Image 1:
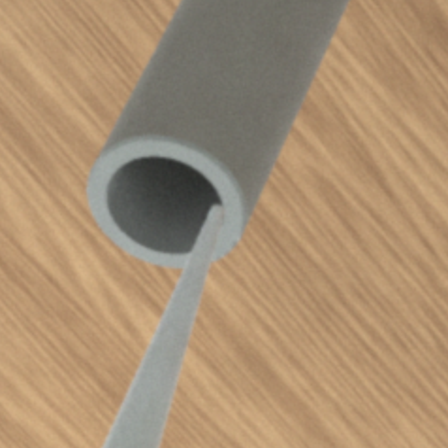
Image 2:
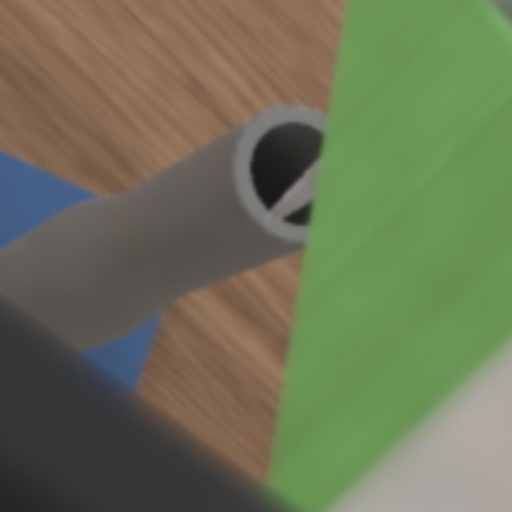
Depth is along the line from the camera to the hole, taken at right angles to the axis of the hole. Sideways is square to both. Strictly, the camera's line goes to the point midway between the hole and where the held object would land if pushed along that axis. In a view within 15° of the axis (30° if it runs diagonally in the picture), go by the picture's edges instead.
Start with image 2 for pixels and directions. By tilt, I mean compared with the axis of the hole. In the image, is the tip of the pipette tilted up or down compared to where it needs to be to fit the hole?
down
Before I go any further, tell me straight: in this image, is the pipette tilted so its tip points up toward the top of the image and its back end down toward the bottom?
No
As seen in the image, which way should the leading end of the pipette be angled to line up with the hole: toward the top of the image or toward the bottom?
top
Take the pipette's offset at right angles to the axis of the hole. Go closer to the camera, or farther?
Farther.
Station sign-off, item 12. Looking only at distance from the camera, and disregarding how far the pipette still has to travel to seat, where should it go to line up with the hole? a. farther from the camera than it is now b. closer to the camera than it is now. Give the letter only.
a
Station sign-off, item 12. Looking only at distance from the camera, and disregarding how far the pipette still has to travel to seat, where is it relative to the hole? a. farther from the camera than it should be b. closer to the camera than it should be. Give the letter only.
b
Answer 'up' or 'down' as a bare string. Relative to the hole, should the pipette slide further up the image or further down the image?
up
